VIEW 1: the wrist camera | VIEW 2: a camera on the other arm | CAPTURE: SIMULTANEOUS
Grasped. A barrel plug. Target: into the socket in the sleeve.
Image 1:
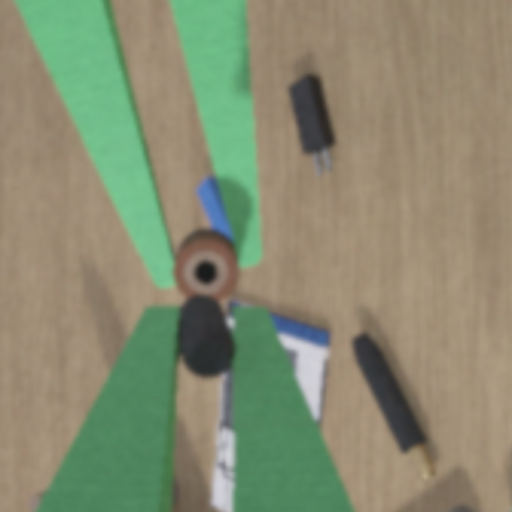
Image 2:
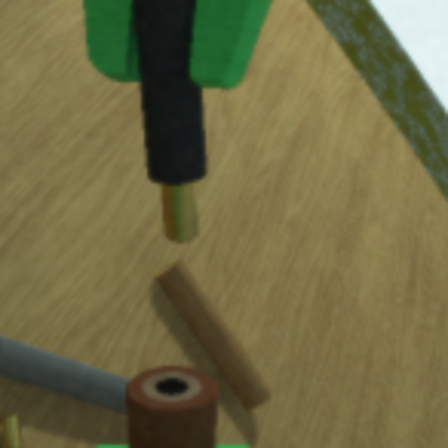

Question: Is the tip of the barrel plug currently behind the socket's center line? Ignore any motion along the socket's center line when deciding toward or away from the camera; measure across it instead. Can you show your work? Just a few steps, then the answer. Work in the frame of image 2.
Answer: Leading end at (181, 238), socket at (171, 386)
Gap along the axis ≈ 26.0 mm
Pushed straight in, it lands at (182, 377)
Its miss has a component of 9.0 px away from the viewer
Scale that way ≈ 2.93 px/mm
Offset = 9.0 / 2.93 = 3.1 mm
Final answer: Yes
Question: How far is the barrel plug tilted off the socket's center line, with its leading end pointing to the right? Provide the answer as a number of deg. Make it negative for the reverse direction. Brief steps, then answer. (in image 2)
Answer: Leading end at (181, 238)
30 mm back along its center line: (169, 57)
If it were straight, that would be at (180, 56)
The difference has a component of 11.5 px to the left
At about 6.69 px/mm, that's 11.5 / 6.69 = 1.7 mm
Its rear end leans asin(1.7 / 30) = 3° that way, so its leading end points to the right
Final answer: +3
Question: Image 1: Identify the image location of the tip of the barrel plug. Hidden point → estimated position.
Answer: (199, 308)
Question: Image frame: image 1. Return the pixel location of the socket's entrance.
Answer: (206, 272)
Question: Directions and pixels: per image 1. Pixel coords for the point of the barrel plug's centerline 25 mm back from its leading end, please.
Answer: (204, 329)
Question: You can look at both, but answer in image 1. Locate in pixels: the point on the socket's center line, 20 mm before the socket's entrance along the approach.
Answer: (204, 287)
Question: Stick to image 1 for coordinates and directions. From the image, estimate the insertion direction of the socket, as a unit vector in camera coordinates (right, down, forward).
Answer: [0.00, -0.16, 0.99]
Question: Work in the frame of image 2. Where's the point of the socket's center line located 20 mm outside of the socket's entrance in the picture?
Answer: (169, 280)
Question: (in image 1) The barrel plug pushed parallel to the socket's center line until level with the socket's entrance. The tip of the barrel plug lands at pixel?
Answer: (201, 287)
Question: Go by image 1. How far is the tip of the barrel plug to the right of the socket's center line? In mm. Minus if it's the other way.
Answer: -1.0
